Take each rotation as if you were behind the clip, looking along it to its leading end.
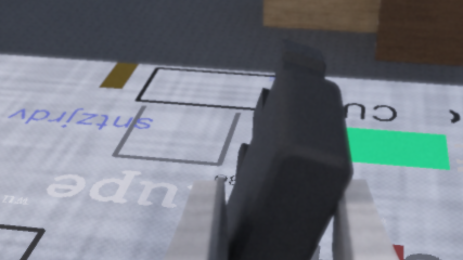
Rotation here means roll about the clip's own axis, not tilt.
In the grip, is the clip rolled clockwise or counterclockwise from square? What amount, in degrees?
clockwise, 19 degrees
